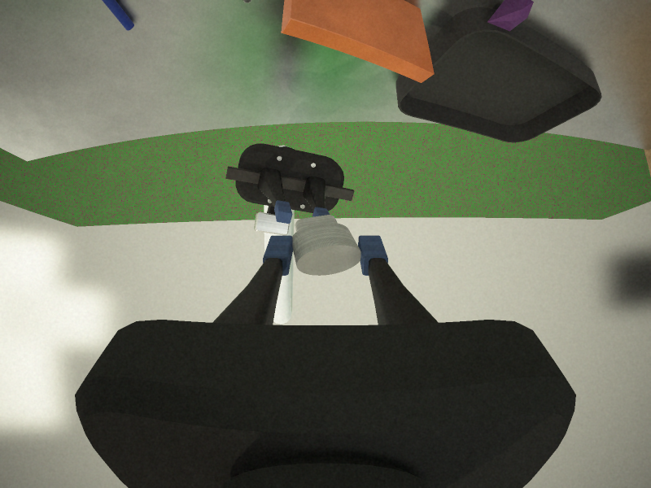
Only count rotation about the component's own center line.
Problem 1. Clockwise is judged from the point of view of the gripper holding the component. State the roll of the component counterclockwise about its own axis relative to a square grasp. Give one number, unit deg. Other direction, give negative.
4

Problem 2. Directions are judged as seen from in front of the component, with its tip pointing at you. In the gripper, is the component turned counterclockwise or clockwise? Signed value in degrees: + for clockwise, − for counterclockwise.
4
